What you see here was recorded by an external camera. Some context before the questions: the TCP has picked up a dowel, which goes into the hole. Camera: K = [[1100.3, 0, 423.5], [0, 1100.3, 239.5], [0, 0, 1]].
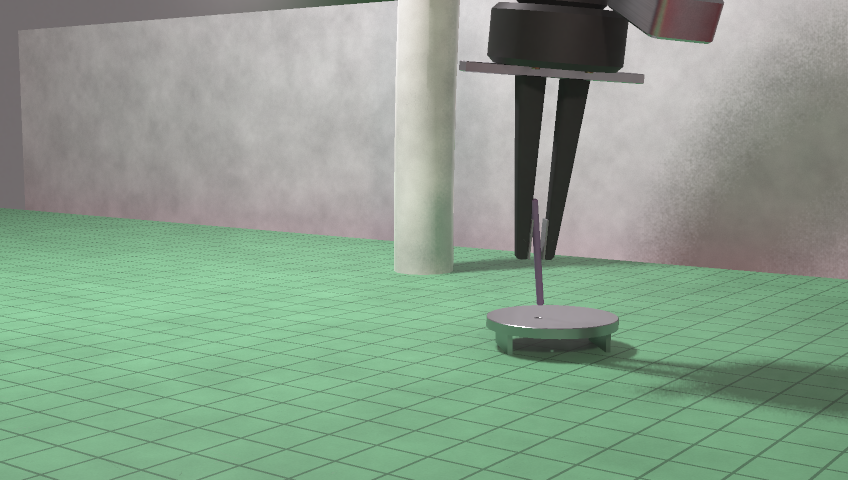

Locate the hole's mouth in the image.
[538, 317]
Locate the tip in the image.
[540, 304]
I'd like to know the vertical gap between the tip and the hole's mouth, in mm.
8.3 mm
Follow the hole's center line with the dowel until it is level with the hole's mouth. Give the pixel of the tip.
[540, 317]
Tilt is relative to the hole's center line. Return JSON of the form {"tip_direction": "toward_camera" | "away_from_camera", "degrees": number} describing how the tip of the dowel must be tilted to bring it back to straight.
{"tip_direction": "toward_camera", "degrees": 14}
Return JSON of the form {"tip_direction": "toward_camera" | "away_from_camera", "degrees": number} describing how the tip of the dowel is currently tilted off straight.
{"tip_direction": "away_from_camera", "degrees": 14}
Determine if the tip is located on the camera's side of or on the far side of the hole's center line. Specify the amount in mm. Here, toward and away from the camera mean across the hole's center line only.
Hard to tell from this view: somewhere between 6.0 mm to the camera's side and 9.0 mm to the far side. I'd look again from closer, or from another side.
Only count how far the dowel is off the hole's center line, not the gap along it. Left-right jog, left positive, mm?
1.3 mm
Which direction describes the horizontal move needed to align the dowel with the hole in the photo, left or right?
Left
